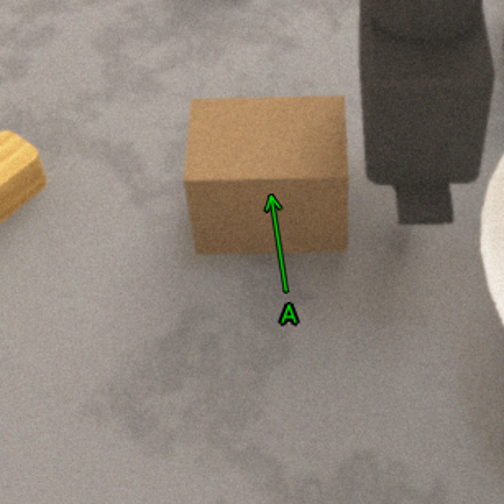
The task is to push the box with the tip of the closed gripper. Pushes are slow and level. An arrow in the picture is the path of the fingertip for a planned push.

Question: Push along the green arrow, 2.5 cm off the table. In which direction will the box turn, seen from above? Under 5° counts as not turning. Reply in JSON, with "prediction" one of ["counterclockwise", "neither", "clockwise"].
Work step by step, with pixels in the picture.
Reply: The push goes from (286, 291) to (271, 196).
In the picture, it goes mostly up.
The center of mass is at (269, 175).
The push's line passes through the center of mass.
Pushing up, through the center of mass, slides it with almost no turn.
Answer: {"prediction": "neither"}
